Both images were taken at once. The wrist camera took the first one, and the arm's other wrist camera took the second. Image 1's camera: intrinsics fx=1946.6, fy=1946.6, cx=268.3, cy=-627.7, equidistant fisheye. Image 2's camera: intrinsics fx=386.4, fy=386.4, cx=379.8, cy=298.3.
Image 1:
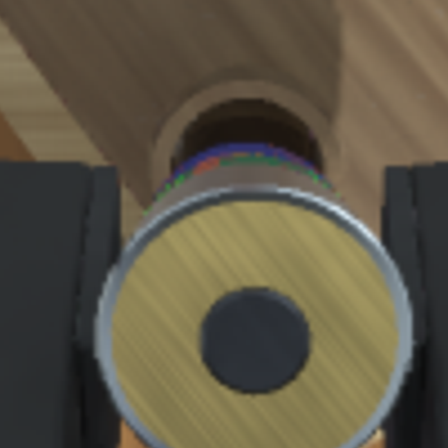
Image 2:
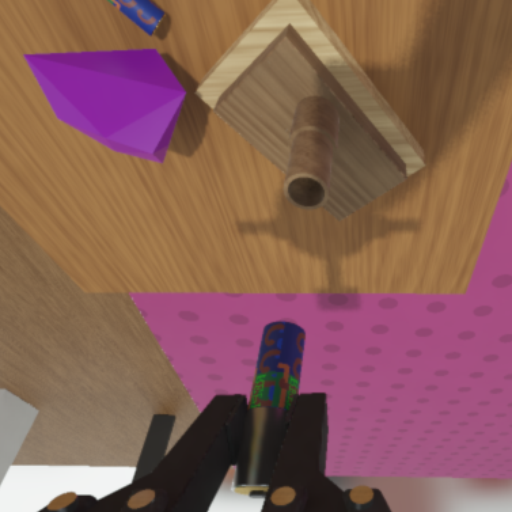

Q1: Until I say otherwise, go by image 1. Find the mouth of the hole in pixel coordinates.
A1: (247, 173)

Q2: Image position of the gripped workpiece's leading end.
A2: (246, 241)

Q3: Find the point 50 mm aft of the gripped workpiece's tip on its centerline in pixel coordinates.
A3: (254, 338)

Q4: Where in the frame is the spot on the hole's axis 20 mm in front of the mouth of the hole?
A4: (247, 182)

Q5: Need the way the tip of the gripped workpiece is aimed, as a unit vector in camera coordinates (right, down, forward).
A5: [-0.02, 0.35, 0.94]

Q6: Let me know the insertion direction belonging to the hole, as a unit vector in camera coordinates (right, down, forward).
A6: [-0.01, 0.36, 0.93]

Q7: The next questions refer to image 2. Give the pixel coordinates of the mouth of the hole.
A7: (306, 192)

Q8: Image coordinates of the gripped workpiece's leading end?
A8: (284, 331)

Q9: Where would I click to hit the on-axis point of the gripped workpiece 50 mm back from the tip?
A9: (259, 491)

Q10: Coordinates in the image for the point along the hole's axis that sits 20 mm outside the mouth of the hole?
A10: (302, 222)

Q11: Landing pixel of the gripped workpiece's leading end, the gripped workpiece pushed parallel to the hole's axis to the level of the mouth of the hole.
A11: (305, 189)

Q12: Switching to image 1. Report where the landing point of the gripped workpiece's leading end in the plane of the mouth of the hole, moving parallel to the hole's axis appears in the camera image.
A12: (248, 186)

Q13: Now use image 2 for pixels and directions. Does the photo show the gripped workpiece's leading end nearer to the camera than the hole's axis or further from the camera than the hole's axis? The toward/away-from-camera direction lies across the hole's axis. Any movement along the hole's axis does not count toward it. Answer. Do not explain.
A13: Nearer

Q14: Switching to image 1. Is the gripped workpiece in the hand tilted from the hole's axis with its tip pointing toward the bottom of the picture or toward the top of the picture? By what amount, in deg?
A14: Up, 1°

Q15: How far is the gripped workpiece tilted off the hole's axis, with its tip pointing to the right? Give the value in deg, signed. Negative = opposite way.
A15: -1
